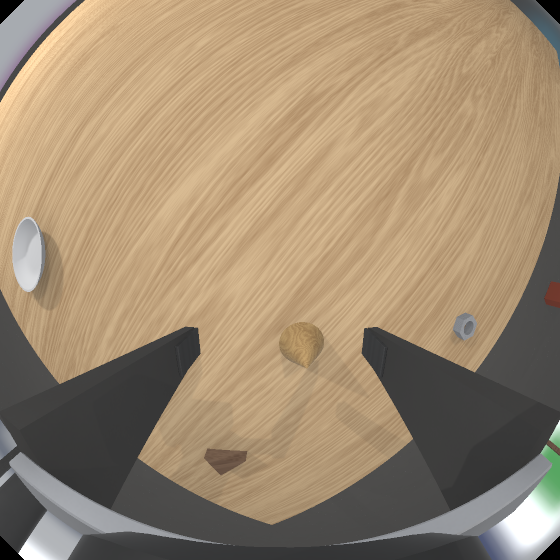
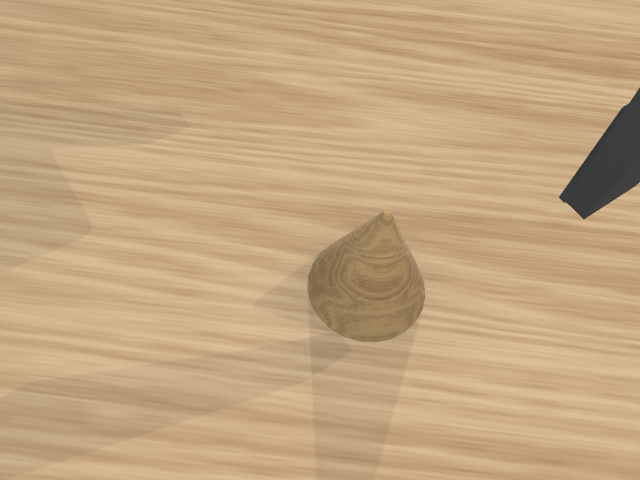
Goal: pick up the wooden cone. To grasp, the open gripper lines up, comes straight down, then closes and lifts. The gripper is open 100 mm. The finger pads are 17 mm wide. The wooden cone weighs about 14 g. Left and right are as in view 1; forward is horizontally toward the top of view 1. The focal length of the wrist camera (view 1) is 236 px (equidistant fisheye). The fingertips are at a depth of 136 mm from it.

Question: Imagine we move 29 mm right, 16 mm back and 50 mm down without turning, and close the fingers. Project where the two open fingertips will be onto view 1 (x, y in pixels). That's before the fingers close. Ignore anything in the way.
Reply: (255, 338) and (374, 335)

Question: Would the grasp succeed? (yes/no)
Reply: no
